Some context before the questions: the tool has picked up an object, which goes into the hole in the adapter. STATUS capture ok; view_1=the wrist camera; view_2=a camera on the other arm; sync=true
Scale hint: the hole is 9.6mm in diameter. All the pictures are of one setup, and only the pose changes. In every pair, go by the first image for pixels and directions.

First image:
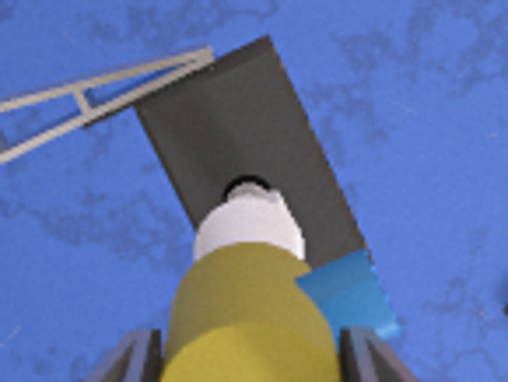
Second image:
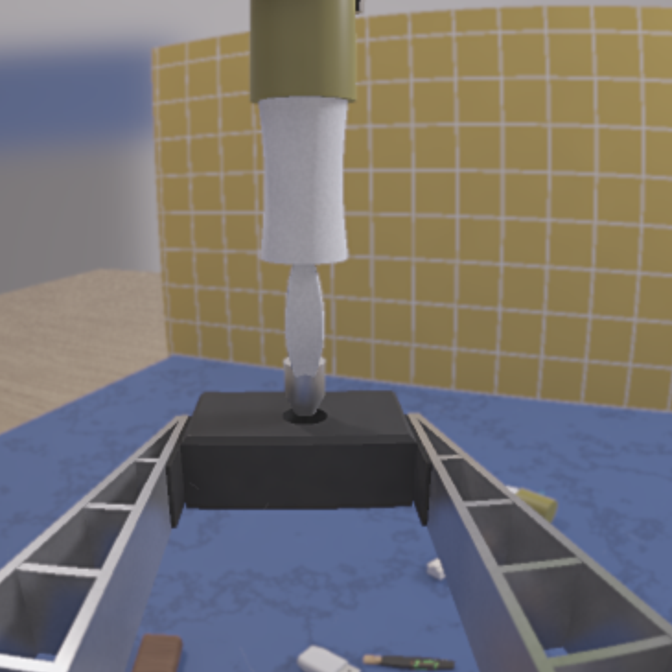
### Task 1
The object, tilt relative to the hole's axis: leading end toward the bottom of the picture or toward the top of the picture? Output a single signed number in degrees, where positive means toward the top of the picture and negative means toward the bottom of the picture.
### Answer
0

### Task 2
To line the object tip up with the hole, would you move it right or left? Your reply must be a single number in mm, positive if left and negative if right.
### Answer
0

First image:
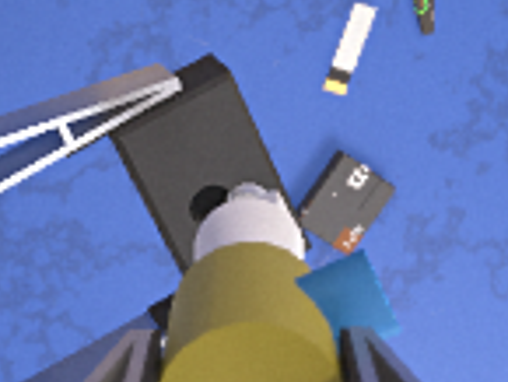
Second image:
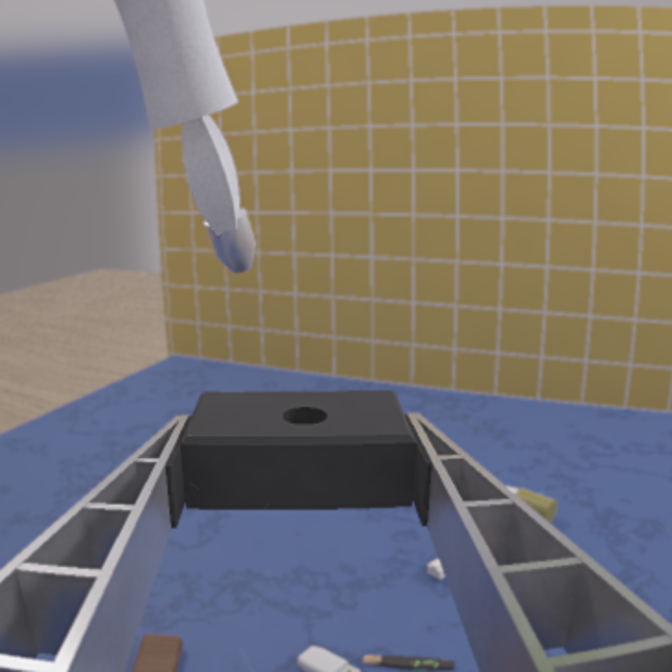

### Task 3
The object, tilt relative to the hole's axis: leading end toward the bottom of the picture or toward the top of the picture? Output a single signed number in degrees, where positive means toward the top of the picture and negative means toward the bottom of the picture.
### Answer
-8

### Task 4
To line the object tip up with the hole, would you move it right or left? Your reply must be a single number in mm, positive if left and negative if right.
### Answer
-2

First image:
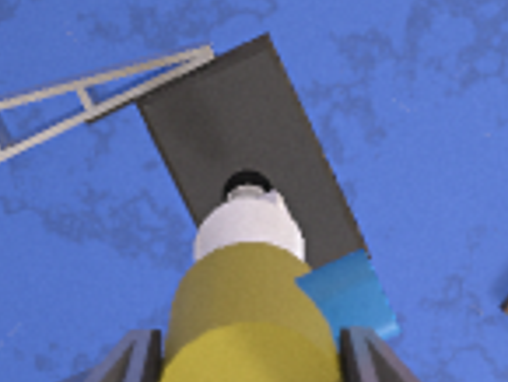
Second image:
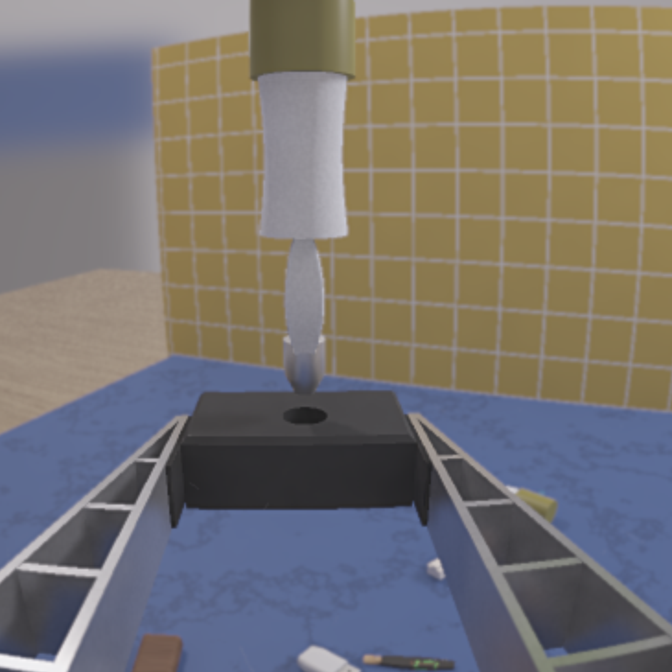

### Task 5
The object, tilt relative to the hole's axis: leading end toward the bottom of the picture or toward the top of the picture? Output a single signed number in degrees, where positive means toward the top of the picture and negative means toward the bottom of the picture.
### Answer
0

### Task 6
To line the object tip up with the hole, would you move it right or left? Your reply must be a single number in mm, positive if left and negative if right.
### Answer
0

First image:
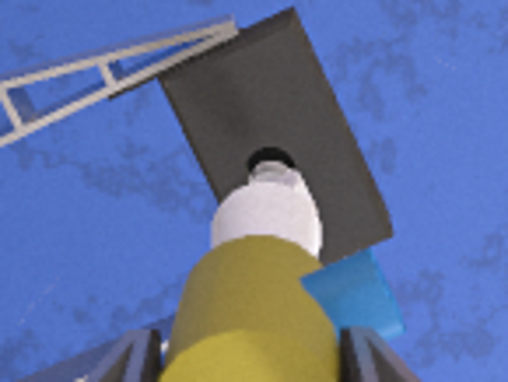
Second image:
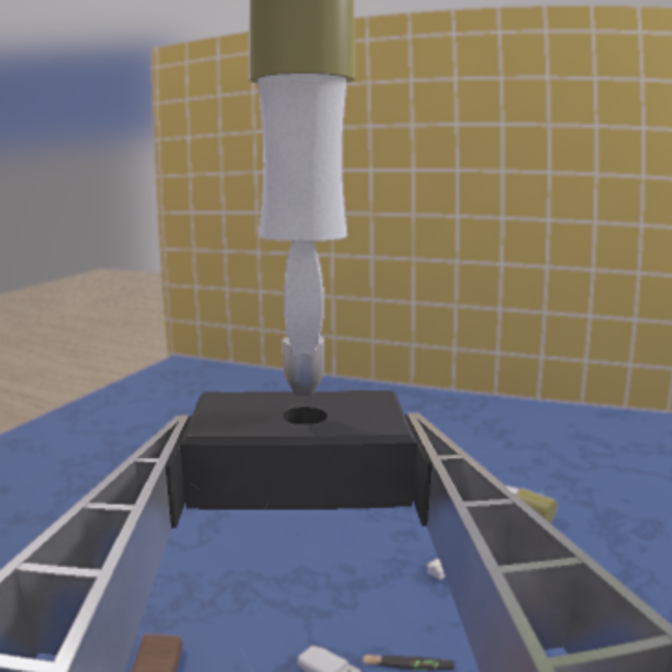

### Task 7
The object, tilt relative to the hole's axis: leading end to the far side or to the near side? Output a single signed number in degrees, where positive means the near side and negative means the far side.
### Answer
0

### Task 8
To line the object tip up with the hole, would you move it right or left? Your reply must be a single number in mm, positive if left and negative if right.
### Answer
0
